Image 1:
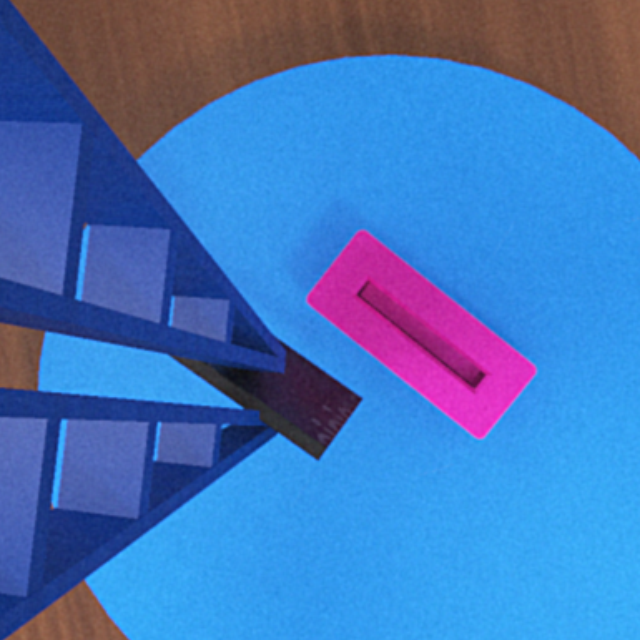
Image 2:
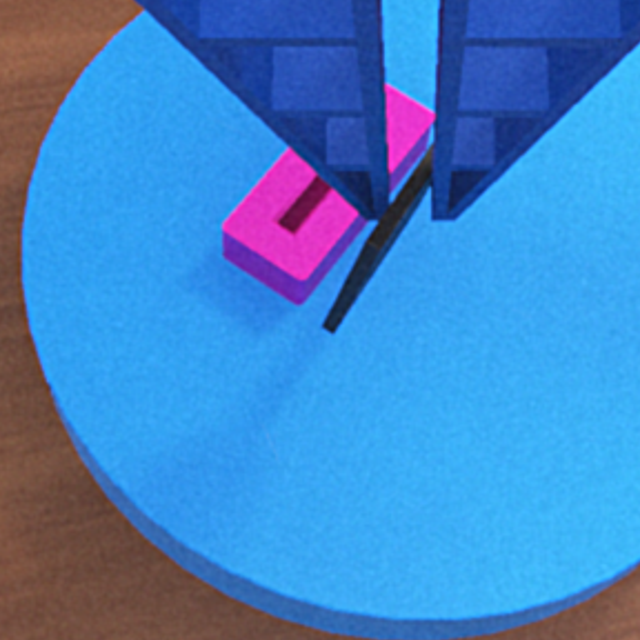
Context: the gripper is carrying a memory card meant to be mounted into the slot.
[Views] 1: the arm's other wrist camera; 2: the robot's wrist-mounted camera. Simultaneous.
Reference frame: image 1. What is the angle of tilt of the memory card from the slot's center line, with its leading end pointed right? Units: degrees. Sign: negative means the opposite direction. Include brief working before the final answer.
Leading end at (298, 359)
30 mm back along its center line: (248, 396)
If it were straight, that would be at (269, 374)
The difference has a component of 21.4 px left
At about 7.83 px/mm, that's 21.4 / 7.83 = 2.7 mm
Its rear end leans asin(2.7 / 30) = 5° that way, so its leading end points right
So: 5

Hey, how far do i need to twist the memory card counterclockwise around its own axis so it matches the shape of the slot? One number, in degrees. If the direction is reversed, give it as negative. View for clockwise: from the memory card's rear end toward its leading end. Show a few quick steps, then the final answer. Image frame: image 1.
Across its leading end, its midline runs from (236, 316) to (360, 403)
Matched to the slot, that would run from (238, 312) to (357, 407)
So it's rolled about 3° counterclockwise
So: -3

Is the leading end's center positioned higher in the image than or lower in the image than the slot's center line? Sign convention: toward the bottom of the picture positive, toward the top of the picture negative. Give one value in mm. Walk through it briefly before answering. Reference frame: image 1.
Leading end at (298, 359), slot at (421, 334)
Gap along the axis ≈ 5.2 mm
Pushed straight in, it lands at (302, 357)
Its miss has a component of 23.2 px toward the bottom of the picture
Scale that way ≈ 6.1 px/mm
Offset = 23.2 / 6.1 = 3.8 mm
So: 3.8

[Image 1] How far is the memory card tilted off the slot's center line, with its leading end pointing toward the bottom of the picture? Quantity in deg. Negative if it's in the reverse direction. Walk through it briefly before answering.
Leading end at (298, 359)
30 mm back along its center line: (248, 396)
If it were straight, that would be at (269, 374)
The difference has a component of 22.6 px toward the bottom of the picture
At about 7.83 px/mm, that's 22.6 / 7.83 = 2.9 mm
Its rear end leans asin(2.9 / 30) = 6° that way, so its leading end points toward the top of the picture
So: -6

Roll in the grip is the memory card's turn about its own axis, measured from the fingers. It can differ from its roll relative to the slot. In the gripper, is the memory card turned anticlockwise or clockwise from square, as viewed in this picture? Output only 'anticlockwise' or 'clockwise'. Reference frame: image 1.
clockwise

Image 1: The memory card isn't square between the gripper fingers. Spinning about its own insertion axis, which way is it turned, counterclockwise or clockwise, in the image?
clockwise
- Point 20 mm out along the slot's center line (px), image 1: (422, 339)
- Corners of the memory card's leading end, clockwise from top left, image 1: (239, 310), (363, 398), (356, 408), (232, 321)
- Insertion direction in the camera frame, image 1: [0.02, -0.07, 1.00]
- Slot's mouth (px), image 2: (332, 169)
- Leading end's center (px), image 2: (370, 266)
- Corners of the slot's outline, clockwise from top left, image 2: (369, 110), (385, 120), (293, 231), (276, 220)
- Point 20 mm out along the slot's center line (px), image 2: (342, 96)
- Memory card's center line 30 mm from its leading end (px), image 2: (419, 178)
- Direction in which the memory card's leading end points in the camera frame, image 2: [-0.24, 0.39, 0.89]
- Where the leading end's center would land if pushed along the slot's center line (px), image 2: (367, 282)

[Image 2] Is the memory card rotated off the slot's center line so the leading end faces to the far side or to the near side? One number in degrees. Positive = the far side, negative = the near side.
4

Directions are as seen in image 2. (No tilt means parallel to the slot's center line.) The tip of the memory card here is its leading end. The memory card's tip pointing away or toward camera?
away
